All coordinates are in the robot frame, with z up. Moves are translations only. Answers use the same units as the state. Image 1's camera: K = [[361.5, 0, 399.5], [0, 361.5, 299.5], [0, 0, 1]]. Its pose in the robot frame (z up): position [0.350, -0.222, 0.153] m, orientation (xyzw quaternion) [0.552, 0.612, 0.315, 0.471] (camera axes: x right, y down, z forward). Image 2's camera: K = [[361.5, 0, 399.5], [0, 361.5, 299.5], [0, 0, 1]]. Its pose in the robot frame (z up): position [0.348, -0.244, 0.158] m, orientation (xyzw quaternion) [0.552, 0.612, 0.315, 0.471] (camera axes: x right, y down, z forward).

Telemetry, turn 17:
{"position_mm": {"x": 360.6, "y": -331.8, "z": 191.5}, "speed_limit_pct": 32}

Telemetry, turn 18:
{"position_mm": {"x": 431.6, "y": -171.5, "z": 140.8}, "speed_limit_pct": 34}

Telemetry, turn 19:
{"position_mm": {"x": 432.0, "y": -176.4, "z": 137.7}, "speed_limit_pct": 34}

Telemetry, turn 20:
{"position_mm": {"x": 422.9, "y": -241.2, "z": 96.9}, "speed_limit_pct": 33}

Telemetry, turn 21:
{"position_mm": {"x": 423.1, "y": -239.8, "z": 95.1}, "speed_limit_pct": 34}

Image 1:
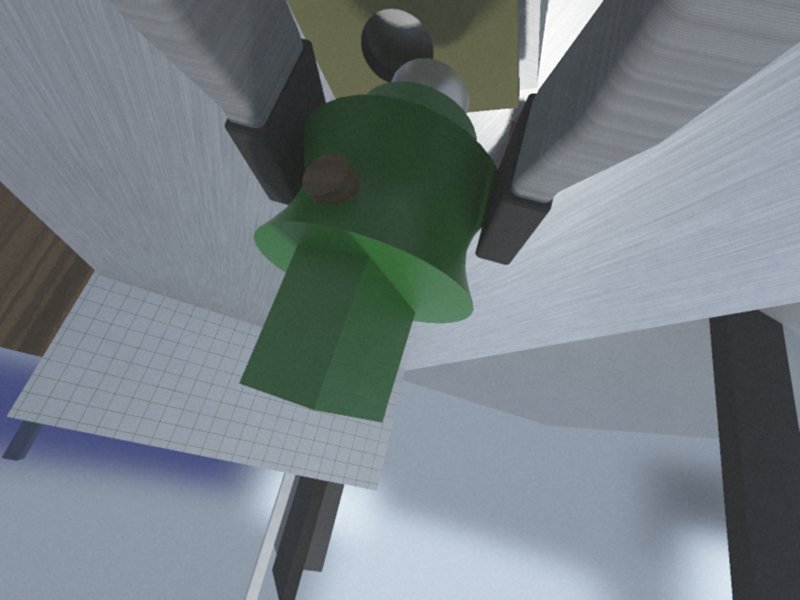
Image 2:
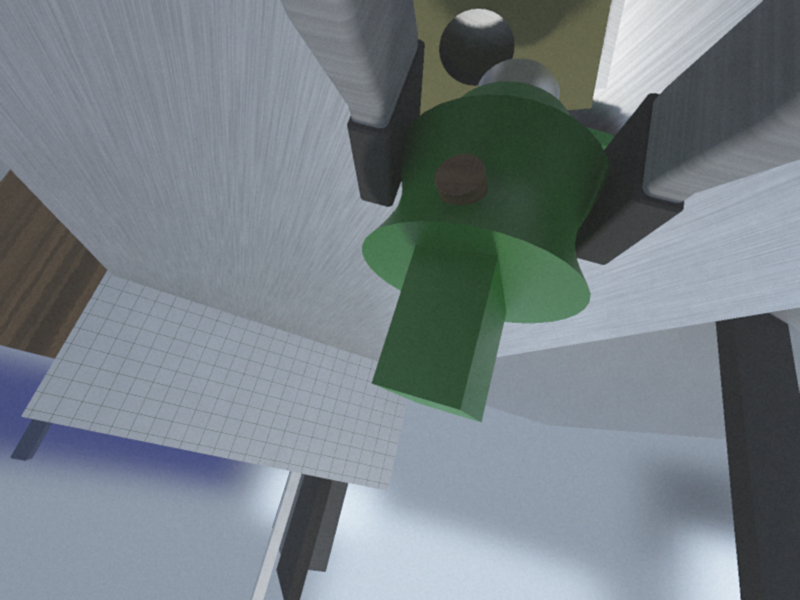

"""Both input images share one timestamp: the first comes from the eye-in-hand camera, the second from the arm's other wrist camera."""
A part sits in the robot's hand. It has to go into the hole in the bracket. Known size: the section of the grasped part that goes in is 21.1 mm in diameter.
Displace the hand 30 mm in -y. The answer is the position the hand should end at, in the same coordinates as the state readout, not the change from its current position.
{"x": 423.1, "y": -269.8, "z": 95.1}
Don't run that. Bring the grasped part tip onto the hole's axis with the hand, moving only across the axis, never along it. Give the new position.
{"x": 424.3, "y": -253.2, "z": 95.1}
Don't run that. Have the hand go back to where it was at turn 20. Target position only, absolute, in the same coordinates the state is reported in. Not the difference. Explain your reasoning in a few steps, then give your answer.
Now at {"x": 423.1, "y": -239.8, "z": 95.1}
Move by {"x": -0.2, "y": -1.4, "z": 1.8}
x: 423.1 - 0.2 = 422.9
y: -239.8 - 1.4 = -241.2
z: 95.1 + 1.8 = 96.9
Answer: {"x": 422.9, "y": -241.2, "z": 96.9}
